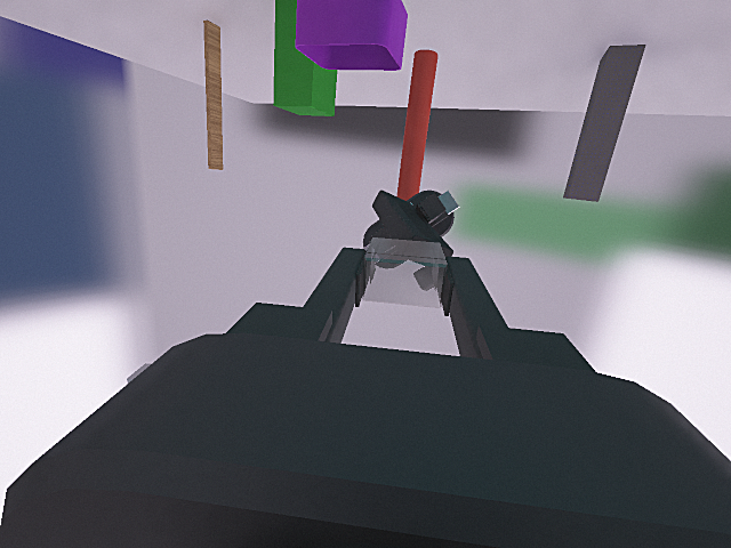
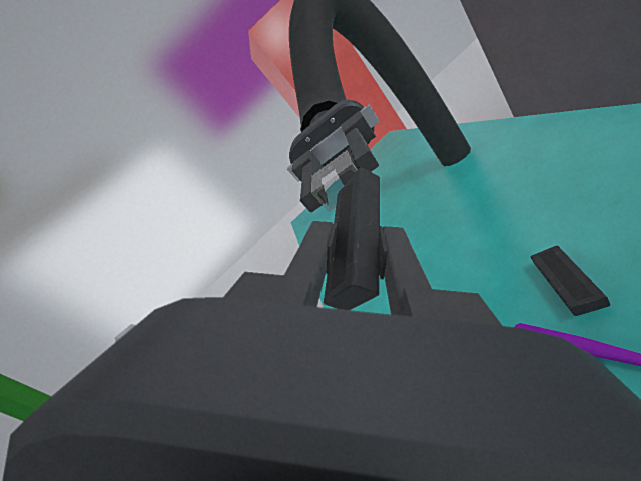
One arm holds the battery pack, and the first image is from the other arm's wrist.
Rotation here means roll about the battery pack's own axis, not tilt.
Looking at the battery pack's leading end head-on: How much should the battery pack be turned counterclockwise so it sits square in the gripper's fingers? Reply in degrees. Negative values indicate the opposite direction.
-30
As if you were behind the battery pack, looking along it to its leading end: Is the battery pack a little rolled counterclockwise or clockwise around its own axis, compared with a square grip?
clockwise
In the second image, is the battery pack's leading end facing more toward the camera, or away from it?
away
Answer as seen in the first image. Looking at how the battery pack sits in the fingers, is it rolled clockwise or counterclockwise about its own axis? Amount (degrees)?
counterclockwise, 30°
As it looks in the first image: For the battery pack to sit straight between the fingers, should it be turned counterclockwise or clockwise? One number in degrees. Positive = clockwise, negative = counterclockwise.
30
